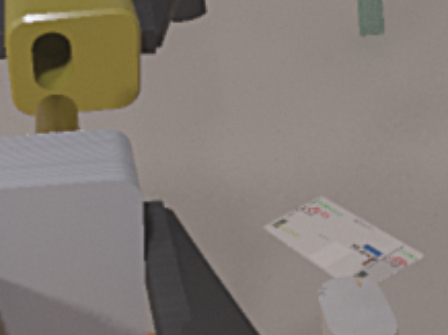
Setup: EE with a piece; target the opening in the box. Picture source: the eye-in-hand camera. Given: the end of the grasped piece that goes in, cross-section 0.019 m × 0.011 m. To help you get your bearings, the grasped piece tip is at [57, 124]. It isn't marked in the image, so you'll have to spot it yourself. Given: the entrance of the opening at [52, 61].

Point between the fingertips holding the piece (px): [61, 224]
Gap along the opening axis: 21 mm
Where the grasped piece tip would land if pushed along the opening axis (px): [53, 79]
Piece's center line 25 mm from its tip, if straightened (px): [64, 190]
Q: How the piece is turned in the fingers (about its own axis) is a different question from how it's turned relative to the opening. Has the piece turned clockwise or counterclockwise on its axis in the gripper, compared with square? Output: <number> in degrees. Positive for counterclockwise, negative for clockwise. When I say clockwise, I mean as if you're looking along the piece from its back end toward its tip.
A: 0
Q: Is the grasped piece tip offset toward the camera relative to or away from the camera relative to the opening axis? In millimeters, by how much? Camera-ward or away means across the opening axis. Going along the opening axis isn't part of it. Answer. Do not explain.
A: 6 mm away
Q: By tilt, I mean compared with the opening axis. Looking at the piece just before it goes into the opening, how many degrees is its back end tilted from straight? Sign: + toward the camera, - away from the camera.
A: +3°
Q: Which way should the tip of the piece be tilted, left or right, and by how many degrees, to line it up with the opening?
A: Left, 2 degrees
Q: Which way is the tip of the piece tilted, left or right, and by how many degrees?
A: Right, 2 degrees
